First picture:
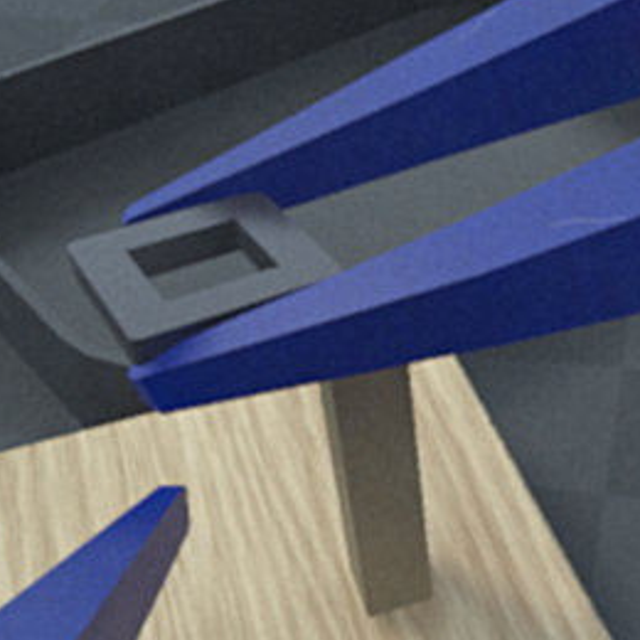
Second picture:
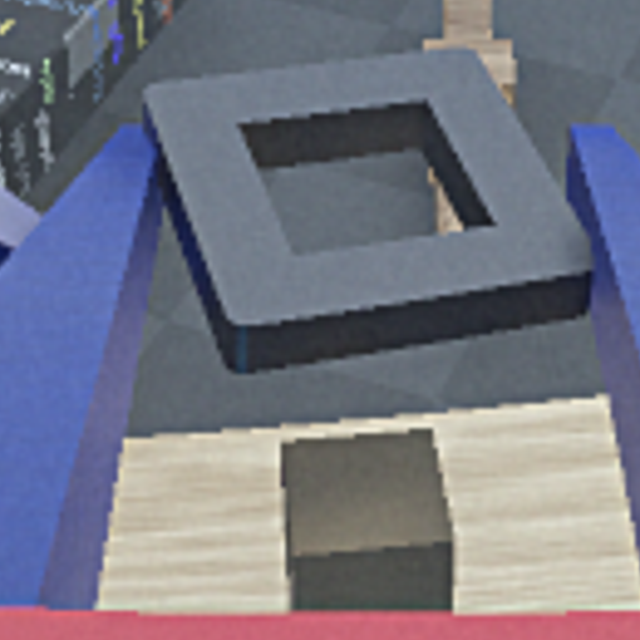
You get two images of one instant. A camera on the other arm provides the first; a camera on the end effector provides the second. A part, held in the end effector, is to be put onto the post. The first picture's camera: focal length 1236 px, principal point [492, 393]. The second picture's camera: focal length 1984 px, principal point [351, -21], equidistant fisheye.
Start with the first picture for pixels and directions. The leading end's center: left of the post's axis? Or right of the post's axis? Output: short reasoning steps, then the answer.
Leading end at [207, 291], post at [355, 320]
Gap along the axis ≈ 8.8 mm
Pushed straight on, it lands at [220, 346]
Its miss has a component of 136.7 px left
Scale that way ≈ 7.91 px/mm
Offset = 136.7 / 7.91 = 17.3 mm
So: left

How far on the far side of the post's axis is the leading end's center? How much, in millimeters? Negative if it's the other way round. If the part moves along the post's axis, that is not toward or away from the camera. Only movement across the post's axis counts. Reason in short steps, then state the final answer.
The first picture: leading end at [207, 291], post at [355, 320]
The second picture: leading end at [358, 224], post at [365, 489]
Let g be the gap along the axis, d the offset away from the first picture's camera, and s the offset to the right in the first picture
s ≈ -17.3 mm
In the first picture it looks 5.9 mm out along the axis: 0.79 g + 0.62 d + 0.04 s = 5.9
In the second picture it looks -0.3 mm across the axis (right is positive): 1.0 d - 0.01 s = -0.3
Solving: g = 8.7 mm, d = -0.5 mm
So: -0.5

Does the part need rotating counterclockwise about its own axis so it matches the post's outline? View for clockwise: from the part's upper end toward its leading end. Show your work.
Across its leading end, its midline runs from [104, 323] to [304, 261]
Matched to the post, that would run from [100, 313] to [310, 270]
So it's rolled about 11° counterclockwise
So: no

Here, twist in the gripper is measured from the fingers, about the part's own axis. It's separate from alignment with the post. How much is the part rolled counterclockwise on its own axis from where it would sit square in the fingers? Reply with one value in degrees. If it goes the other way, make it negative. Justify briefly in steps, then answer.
Across its leading end, its midline runs from [104, 323] to [304, 261]
Square in the fingers, that would run from [99, 307] to [312, 275]
So it's rolled about 18° counterclockwise
So: 18

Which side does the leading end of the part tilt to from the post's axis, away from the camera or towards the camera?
towards

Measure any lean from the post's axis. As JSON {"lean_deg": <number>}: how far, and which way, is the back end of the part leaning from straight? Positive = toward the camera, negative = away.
{"lean_deg": -5}

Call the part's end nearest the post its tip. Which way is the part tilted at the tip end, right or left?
Left

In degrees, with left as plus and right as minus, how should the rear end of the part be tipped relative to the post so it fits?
+2°
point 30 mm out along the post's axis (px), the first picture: [326, 113]
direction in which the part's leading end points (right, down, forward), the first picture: [0.03, 0.80, 0.59]
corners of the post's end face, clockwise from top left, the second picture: [279, 440], [432, 427], [455, 540], [293, 555]
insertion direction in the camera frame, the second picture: [0.01, 0.85, 0.53]
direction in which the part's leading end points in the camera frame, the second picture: [-0.08, 0.83, 0.56]
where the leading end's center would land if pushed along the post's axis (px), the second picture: [359, 317]

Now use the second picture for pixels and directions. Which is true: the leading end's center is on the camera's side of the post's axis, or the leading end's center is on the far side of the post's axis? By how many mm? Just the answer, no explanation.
17.3 mm to the far side

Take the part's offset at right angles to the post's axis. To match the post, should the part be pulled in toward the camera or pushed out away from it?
Pulled in
